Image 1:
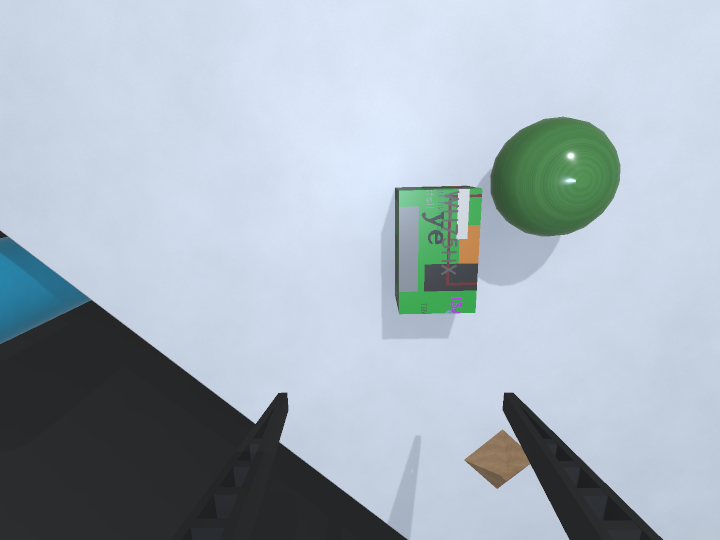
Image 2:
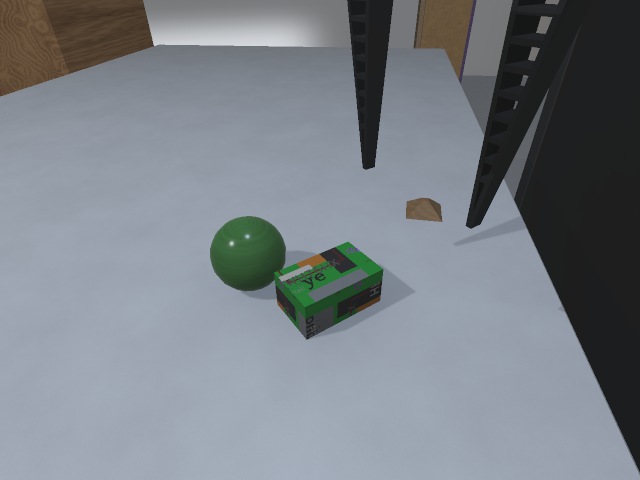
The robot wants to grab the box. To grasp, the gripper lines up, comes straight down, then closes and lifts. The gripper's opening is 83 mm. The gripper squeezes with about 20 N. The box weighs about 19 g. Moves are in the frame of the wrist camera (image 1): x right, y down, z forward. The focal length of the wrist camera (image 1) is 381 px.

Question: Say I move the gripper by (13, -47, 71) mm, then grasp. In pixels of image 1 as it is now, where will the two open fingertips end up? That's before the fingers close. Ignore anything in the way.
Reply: (333, 276) and (478, 275)

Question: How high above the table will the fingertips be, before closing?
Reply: 7 mm

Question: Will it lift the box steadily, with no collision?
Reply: Yes

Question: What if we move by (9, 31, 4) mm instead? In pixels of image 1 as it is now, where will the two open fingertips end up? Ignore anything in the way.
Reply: (311, 476) and (521, 477)
